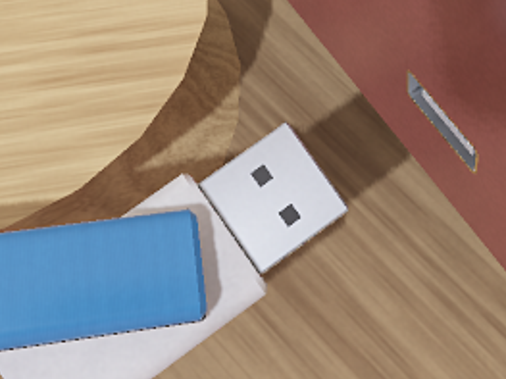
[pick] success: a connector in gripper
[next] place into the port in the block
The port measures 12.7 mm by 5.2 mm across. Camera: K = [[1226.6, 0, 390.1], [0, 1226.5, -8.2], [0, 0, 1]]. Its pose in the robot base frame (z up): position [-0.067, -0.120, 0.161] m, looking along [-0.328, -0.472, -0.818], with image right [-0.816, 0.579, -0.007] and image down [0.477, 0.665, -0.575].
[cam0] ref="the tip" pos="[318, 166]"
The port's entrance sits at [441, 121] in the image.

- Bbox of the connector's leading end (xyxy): [286, 120, 350, 211]
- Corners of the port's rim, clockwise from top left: [409, 71], [476, 151], [474, 172], [408, 94]
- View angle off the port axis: 72°
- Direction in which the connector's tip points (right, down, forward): [0.80, -0.56, 0.19]
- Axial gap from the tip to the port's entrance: 15 mm
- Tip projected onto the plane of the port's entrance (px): [423, 100]
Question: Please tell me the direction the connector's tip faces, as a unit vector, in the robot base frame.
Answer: [-0.99, 0.00, 0.16]
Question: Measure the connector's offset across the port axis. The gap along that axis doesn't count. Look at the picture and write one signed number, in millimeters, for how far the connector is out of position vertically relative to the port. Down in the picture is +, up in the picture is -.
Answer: -3 mm
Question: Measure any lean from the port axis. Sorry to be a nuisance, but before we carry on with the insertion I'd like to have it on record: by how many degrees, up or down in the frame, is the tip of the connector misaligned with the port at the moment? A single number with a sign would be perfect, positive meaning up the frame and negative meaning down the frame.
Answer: +4°
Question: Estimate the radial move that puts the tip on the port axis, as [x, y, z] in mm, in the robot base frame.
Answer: [0.0, 3.4, 0.0]
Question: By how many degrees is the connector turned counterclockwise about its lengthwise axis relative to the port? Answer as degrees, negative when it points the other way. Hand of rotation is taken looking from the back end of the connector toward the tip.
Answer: -21
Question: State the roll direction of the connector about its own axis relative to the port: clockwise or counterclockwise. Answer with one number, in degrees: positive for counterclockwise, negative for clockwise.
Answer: -21
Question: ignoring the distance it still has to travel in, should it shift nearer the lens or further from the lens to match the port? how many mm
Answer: nearer the lens, 1 mm
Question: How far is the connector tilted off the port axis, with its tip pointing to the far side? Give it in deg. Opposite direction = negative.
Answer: -8
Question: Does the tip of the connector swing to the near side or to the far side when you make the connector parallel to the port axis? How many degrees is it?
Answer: Far side, 8°
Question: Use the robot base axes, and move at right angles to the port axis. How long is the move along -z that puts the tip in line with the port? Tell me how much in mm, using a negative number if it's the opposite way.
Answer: 0
